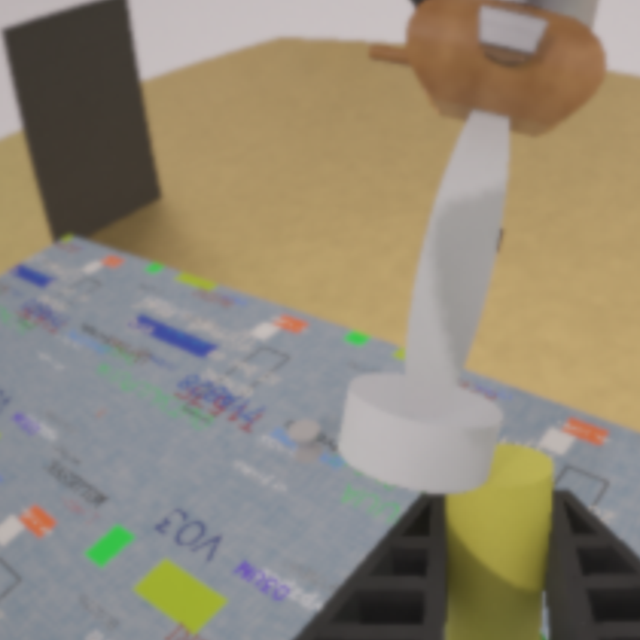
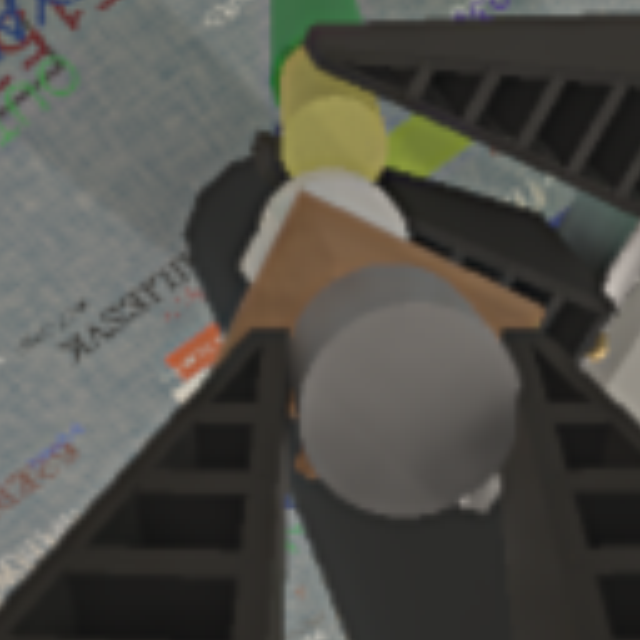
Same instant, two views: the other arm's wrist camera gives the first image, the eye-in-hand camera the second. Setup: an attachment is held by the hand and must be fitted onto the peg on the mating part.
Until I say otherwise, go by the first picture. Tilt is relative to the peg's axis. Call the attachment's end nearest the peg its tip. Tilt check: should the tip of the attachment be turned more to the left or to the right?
right

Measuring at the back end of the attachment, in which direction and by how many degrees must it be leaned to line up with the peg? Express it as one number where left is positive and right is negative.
+12°

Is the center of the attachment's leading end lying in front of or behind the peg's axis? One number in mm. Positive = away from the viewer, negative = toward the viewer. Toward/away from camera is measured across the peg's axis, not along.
-4.6

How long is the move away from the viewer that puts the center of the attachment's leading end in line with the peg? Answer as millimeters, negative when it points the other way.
4.6

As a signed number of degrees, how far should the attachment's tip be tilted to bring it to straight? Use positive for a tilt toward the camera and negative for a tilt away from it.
-3°

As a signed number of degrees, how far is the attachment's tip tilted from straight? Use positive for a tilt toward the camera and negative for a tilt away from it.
+3°

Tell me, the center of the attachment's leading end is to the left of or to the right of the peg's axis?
left

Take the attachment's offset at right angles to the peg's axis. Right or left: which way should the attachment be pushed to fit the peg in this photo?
It should be pushed to the right.
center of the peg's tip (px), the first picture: (500, 463)
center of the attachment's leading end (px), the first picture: (413, 460)
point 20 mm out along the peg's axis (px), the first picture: (504, 315)
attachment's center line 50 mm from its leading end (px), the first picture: (504, 59)
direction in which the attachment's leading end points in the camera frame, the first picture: [-0.22, 0.92, 0.31]
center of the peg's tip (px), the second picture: (335, 147)
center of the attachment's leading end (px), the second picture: (329, 238)
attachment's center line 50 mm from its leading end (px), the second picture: (379, 345)
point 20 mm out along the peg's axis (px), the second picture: (343, 204)
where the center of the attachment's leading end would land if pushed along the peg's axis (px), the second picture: (328, 231)
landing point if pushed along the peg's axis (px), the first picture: (413, 477)

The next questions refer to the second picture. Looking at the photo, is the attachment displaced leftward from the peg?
Yes

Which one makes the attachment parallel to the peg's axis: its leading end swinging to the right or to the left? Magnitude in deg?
right, 4°
